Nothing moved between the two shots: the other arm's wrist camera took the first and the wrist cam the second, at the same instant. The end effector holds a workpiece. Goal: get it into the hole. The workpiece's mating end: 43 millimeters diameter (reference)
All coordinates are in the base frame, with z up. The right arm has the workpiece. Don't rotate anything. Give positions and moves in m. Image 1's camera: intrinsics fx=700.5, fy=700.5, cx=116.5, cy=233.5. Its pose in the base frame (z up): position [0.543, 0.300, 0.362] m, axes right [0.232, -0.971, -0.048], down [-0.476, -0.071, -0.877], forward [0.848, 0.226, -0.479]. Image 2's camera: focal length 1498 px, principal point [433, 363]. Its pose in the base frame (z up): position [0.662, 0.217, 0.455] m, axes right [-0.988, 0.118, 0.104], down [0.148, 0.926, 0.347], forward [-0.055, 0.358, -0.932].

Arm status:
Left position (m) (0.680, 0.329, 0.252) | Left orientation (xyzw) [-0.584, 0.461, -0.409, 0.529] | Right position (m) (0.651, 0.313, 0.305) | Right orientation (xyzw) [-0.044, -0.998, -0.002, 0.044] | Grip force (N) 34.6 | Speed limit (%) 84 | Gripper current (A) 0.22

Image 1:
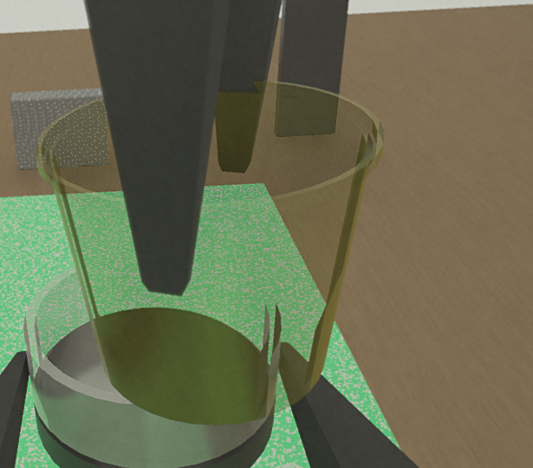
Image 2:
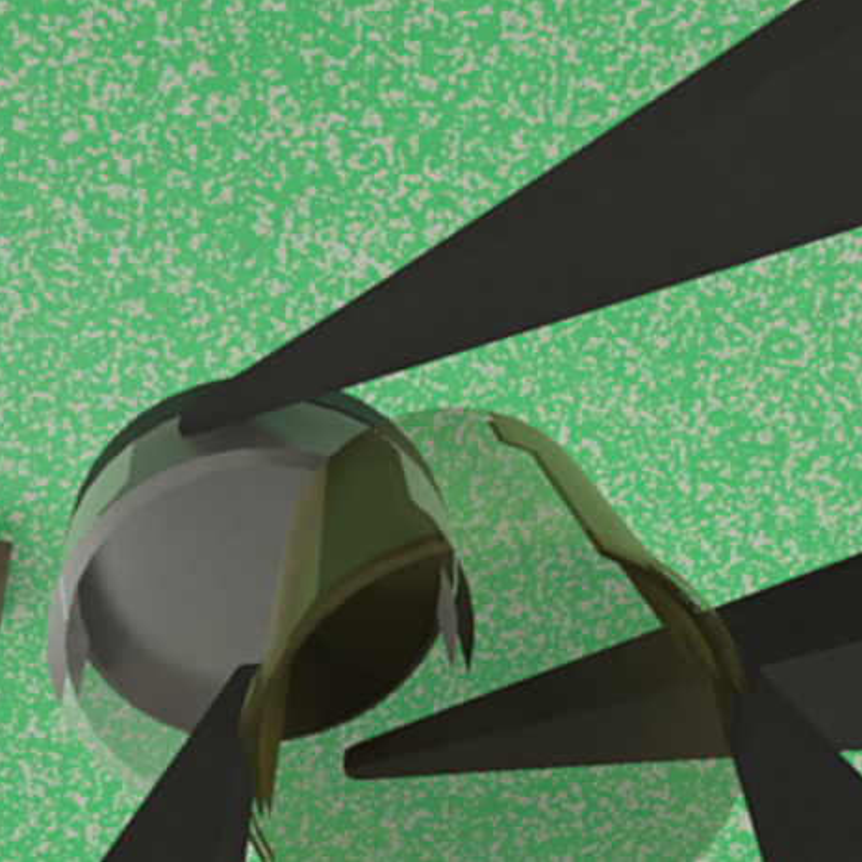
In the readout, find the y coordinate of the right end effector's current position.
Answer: 0.313 m

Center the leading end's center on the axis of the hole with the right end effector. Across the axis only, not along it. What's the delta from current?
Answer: (0.027, 0.017, 0.001)
